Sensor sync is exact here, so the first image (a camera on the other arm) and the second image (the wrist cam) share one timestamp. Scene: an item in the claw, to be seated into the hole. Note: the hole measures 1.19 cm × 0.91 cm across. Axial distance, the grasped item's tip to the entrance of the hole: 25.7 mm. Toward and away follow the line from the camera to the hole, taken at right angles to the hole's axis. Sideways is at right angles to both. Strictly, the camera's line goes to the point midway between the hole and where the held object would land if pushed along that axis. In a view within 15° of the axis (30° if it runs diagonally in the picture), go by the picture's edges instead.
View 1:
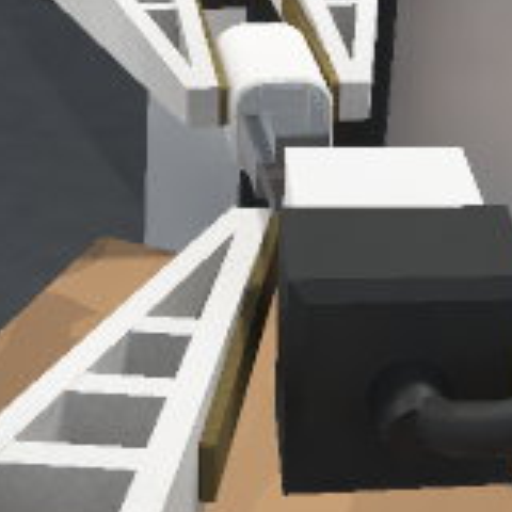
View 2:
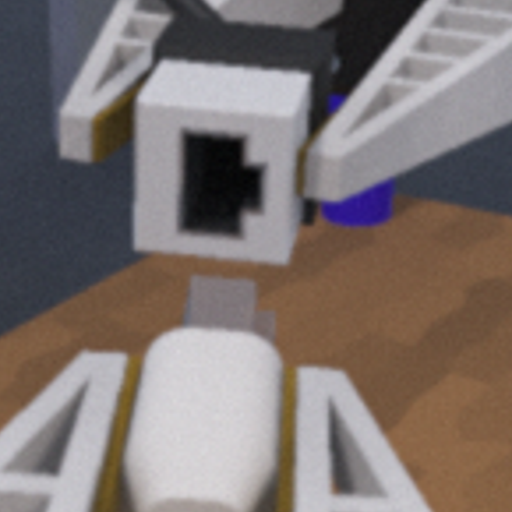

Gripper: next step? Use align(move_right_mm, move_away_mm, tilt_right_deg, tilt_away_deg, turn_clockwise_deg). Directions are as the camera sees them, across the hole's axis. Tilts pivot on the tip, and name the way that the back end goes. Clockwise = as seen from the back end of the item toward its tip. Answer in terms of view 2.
align(-6.8, -4.1, -5, 2, -1)
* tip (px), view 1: (302, 178)
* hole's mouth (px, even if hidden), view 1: (370, 227)
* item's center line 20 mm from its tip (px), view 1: (277, 114)
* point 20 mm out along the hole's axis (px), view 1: (352, 151)
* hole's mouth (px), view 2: (212, 184)
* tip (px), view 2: (221, 329)
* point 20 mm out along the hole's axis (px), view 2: (182, 249)
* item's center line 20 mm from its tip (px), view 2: (209, 419)
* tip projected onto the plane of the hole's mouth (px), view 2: (254, 237)
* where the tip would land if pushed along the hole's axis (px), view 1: (318, 278)
